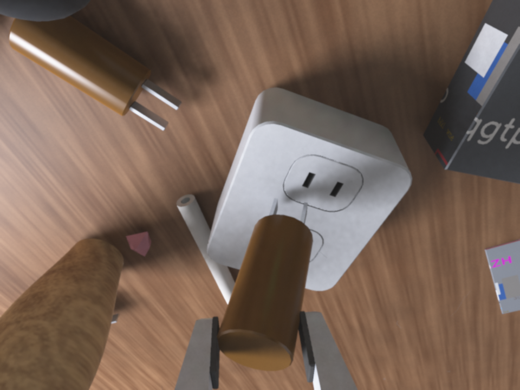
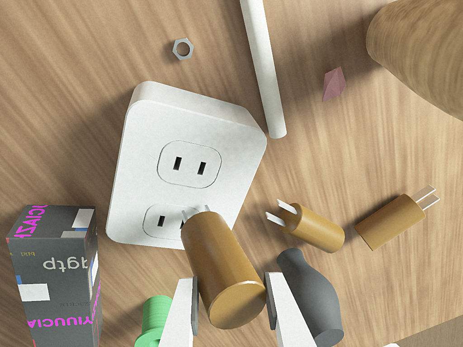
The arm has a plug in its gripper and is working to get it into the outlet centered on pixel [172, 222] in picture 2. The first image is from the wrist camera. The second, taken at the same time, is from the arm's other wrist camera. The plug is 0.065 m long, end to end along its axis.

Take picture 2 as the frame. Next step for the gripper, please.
Swing the plug's tail end 10° left and 4° farther from the camera, pivoting on its tip. Twist it 20° clockwise, as seen from its tail end. Move the plug 12.6 mm left and 9.0 mm farther from the camera. Then push it straight in.
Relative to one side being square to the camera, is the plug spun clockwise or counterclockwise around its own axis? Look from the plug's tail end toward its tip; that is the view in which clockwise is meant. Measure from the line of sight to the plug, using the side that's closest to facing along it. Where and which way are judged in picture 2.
clockwise
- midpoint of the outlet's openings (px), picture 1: (322, 184)
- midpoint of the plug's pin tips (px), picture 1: (290, 205)
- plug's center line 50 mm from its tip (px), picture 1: (264, 308)
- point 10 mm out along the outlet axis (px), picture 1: (324, 199)
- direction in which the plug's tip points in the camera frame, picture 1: [0.23, -0.64, 0.73]
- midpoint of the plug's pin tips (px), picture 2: (194, 212)
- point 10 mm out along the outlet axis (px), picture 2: (172, 234)
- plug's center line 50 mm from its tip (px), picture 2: (225, 277)
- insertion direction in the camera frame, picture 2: [-0.19, -0.51, 0.84]
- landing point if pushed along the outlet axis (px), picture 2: (194, 207)
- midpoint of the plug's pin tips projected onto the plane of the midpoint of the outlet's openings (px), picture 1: (290, 199)
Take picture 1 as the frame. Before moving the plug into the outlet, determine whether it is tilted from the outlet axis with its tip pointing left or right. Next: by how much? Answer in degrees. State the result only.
right, 10°
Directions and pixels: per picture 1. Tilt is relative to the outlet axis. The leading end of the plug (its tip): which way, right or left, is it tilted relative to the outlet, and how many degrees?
Right, 10°
